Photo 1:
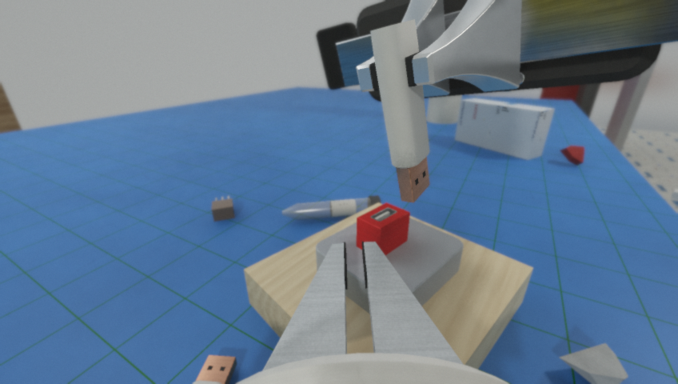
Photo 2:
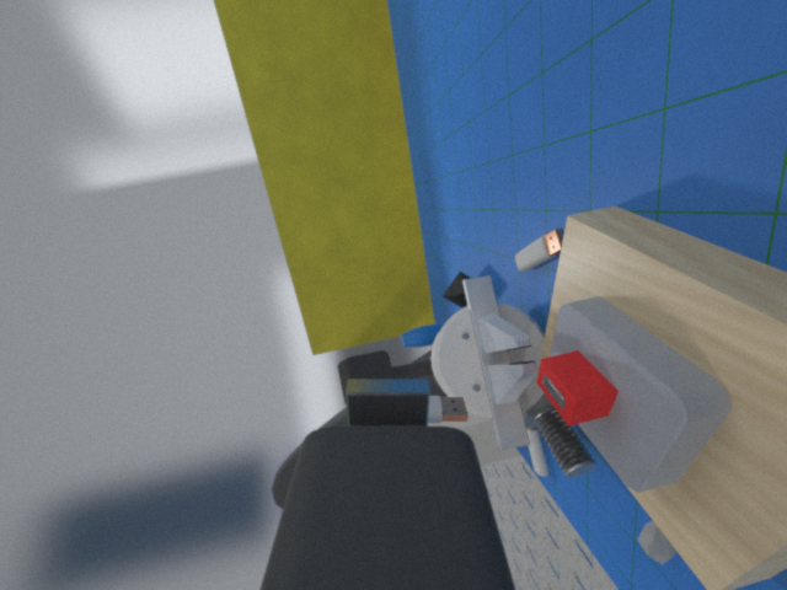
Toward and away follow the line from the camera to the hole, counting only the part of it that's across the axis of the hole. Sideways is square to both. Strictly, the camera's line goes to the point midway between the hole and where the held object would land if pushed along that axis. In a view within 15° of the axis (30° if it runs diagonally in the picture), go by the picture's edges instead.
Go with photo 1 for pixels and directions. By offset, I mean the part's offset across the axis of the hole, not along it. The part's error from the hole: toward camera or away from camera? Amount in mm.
Toward camera, 34 mm.
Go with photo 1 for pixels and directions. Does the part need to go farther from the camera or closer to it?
Farther from the camera, by 34 mm.
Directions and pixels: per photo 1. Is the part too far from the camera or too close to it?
Too close to the camera, by 34 mm.
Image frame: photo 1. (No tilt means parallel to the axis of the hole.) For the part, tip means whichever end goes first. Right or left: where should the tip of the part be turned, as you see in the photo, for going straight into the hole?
left
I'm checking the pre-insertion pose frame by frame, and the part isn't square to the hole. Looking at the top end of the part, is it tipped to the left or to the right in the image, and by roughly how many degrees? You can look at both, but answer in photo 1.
To the left, about 12.1°
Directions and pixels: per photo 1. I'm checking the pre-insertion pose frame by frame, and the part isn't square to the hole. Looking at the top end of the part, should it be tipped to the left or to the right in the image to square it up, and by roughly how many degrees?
To the right, about 12.1°
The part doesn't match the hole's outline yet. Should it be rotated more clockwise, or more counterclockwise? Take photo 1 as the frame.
It should be rotated more clockwise.
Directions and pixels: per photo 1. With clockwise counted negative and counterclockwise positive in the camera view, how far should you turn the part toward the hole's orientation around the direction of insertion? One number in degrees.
-7.8°
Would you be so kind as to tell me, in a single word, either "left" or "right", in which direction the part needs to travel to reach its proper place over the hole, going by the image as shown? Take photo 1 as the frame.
left
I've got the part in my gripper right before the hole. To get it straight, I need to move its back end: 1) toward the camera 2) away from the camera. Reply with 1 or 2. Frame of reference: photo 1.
2
